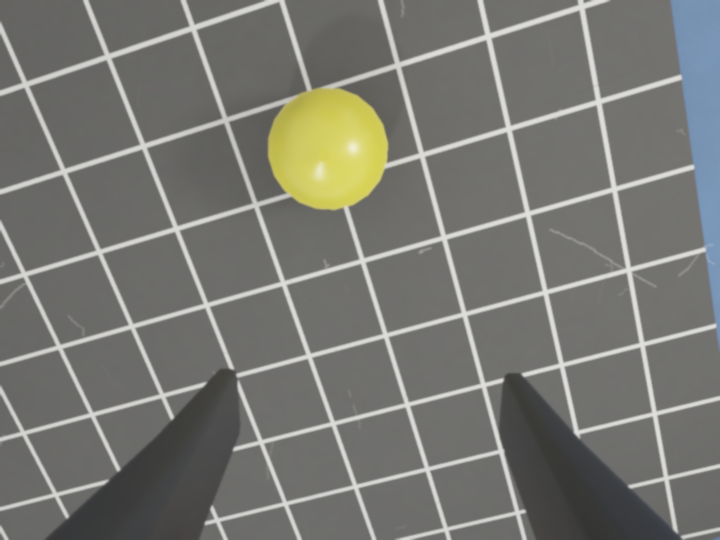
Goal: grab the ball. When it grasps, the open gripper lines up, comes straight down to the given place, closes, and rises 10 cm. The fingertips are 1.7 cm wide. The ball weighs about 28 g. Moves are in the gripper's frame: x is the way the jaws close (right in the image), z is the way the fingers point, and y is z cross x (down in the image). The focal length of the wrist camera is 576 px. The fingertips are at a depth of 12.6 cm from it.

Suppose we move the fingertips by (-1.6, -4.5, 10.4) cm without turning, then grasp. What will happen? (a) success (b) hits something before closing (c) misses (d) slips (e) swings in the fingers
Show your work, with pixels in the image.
Open fingertips: (252, 151) and (406, 152)
Their height above the table: 2.7 cm
Way in: clear.
The fingers overlap it by 1.8 cm from their tips.
Width at the pads: 4.2 cm
Once gripped, the pads press on it about 10° from head-on.
Weight: about 28 g
Center of mass: (328, 150), 0.1 cm horizontally from the middle of where it's gripped
The pads can hold that.
Answer: a

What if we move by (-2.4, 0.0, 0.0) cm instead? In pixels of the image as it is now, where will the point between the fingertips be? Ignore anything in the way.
(260, 402)

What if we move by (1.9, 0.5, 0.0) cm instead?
(457, 425)

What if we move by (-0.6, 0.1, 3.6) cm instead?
(347, 341)

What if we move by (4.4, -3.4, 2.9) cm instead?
(547, 226)
